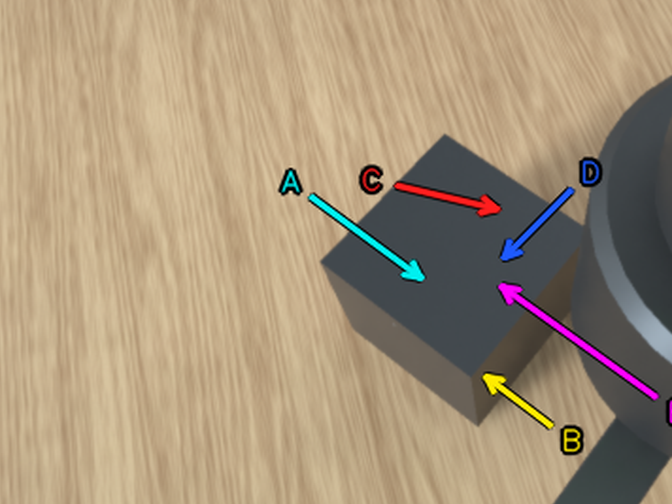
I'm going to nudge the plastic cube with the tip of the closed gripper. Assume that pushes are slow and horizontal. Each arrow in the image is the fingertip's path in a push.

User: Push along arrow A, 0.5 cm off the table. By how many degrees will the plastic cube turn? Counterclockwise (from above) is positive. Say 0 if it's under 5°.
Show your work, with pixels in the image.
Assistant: The push goes from (311, 197) to (420, 277).
In the image, it goes mostly right.
The center of mass is at (461, 284). Projected to the push's height, it's at (465, 309).
The push's line passes through the center of mass.
Pushing right, through the center of mass, slides it with almost no turn.
Answer: 0
